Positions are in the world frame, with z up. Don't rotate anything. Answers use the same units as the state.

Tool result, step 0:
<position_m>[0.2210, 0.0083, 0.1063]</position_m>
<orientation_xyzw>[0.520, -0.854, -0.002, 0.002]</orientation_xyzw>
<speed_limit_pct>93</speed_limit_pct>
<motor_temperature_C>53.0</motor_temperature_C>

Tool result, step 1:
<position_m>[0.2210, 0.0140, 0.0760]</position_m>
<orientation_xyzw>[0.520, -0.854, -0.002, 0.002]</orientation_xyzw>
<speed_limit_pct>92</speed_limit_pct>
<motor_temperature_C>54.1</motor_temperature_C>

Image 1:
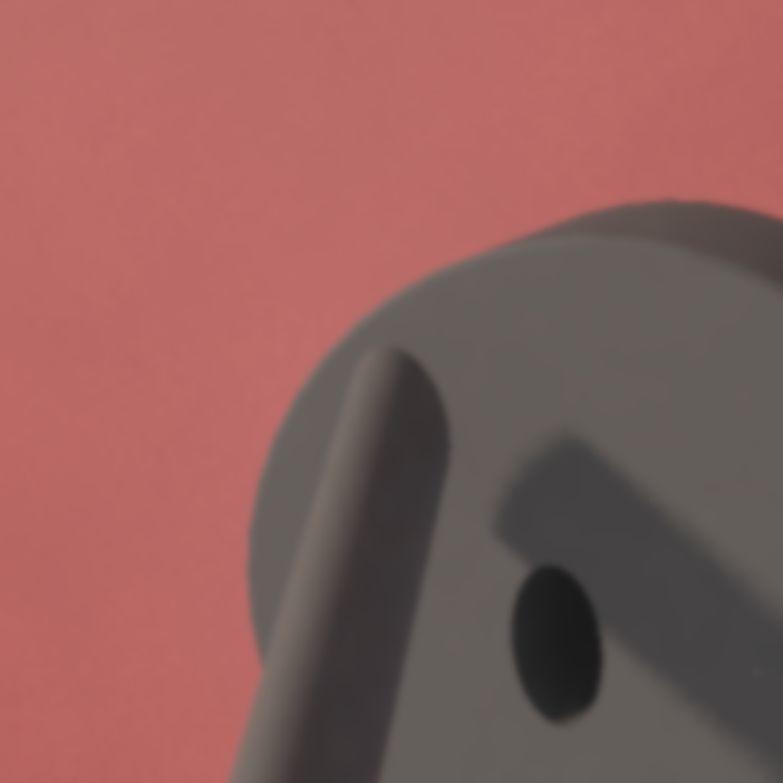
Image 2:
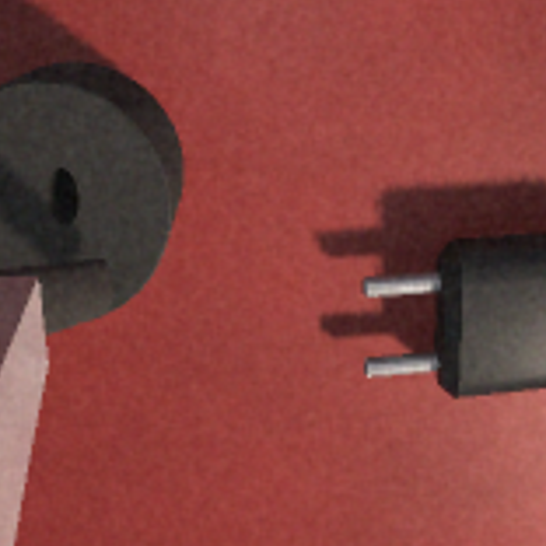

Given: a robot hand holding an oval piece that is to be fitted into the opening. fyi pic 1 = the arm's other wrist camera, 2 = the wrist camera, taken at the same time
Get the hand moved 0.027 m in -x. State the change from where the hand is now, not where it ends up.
[-0.0270, 0.0000, 0.0000]
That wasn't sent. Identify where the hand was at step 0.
[0.2210, 0.0083, 0.1063]
